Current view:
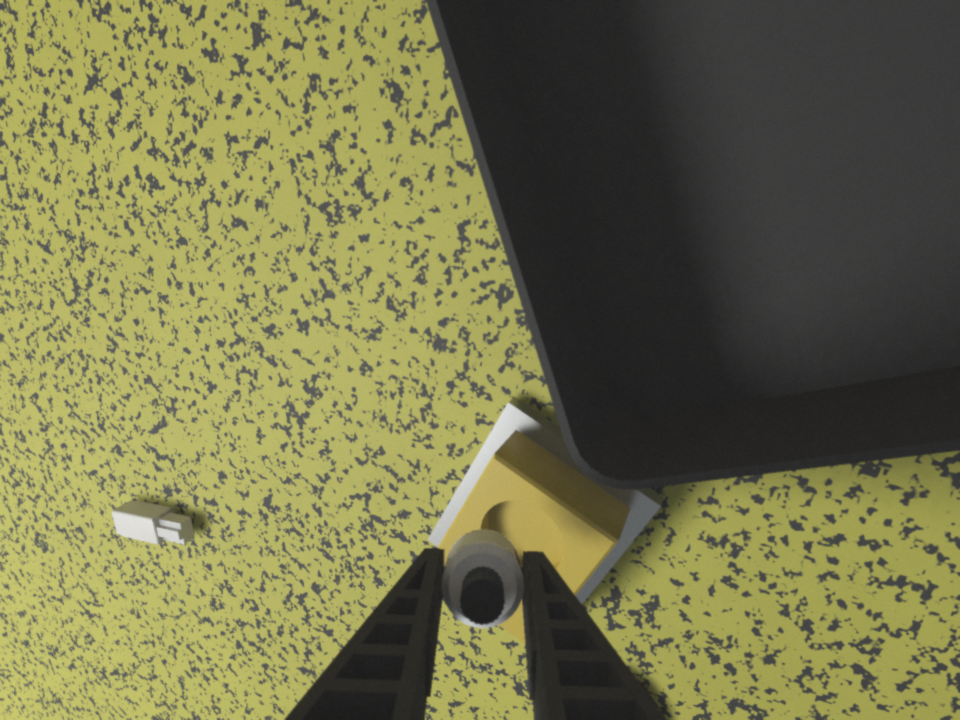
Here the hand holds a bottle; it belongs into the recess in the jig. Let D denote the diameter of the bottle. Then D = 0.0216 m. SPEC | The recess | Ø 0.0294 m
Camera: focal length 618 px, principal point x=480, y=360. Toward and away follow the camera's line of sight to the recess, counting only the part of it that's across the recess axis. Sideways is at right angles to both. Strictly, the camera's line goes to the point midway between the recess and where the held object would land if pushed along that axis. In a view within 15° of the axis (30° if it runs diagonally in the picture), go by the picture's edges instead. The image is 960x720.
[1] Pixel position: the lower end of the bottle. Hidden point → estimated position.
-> x=483, y=565

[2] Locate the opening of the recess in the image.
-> x=521, y=540

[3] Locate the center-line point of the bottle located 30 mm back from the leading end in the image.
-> x=482, y=595

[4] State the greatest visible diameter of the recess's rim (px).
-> 91 px

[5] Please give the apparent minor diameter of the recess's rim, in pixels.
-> 71 px

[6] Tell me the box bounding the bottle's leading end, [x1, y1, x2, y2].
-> [453, 534, 512, 595]

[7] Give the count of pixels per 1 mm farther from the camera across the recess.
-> 2.4

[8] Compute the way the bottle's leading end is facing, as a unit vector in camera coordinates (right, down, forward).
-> [0.01, 0.08, 1.00]

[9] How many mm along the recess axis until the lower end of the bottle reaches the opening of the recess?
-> 24 mm

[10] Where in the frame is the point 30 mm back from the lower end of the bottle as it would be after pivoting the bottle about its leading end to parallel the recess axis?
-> x=437, y=632

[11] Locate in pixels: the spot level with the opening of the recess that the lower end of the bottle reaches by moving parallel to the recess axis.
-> x=511, y=523

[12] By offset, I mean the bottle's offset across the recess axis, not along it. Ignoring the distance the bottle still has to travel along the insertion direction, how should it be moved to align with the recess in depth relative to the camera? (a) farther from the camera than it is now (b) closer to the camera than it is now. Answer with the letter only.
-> a

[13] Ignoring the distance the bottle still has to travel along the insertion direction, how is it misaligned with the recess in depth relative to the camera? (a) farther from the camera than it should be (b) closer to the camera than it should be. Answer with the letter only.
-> b

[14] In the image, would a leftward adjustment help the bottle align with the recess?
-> No

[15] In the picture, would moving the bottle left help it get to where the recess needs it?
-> No

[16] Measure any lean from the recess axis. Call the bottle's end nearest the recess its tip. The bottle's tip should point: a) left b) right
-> b

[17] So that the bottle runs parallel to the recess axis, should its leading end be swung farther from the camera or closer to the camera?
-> Closer

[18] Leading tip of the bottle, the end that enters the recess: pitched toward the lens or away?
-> Away
